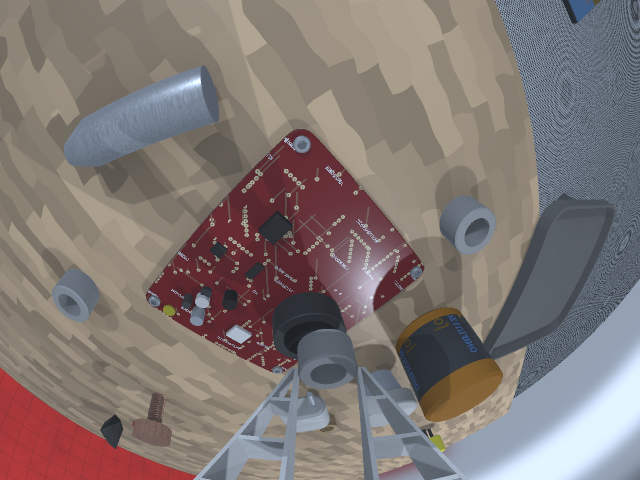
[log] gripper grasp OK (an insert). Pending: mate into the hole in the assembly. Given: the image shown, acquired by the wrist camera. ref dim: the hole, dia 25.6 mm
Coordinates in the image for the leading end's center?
(325, 347)

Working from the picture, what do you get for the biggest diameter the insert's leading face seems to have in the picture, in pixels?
55 px

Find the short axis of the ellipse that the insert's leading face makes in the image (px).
35 px

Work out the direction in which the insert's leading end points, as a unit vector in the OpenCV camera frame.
[-0.08, -0.45, 0.89]

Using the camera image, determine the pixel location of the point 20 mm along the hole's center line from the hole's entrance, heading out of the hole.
(317, 374)

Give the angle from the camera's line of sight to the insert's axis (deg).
49°

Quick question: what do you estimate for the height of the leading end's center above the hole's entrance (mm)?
7 mm

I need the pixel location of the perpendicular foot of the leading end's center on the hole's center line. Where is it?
(312, 351)

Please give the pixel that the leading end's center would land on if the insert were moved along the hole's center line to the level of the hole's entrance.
(322, 336)

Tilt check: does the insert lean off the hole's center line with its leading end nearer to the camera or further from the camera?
further

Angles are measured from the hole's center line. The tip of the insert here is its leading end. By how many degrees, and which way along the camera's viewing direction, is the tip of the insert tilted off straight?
4° away from the camera

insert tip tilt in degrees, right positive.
4

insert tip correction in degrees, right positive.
-4
